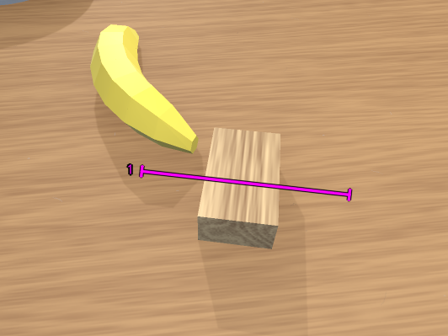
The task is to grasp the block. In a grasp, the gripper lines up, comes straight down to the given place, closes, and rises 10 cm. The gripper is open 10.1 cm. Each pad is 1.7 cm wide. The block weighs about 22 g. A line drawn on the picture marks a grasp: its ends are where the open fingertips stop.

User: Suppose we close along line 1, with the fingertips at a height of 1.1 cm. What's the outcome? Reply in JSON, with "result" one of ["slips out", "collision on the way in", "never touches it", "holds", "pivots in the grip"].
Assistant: {"result": "holds"}
